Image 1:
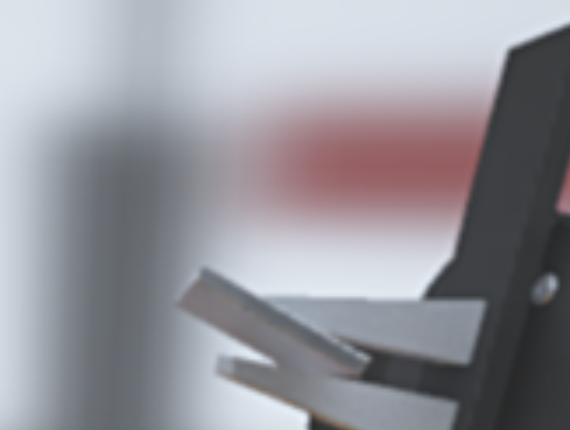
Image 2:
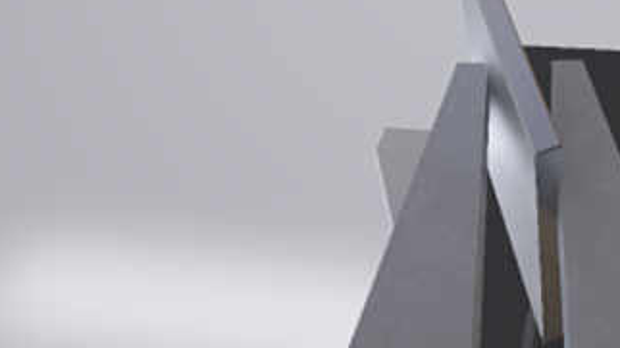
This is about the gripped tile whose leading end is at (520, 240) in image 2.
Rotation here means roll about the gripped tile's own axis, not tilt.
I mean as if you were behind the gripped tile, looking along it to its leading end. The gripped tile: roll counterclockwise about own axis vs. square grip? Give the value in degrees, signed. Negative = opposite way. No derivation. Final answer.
+18
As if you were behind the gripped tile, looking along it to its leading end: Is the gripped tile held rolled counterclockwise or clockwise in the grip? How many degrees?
counterclockwise, 18°
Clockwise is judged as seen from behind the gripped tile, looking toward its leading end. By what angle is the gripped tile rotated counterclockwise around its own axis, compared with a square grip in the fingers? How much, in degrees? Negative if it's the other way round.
+18
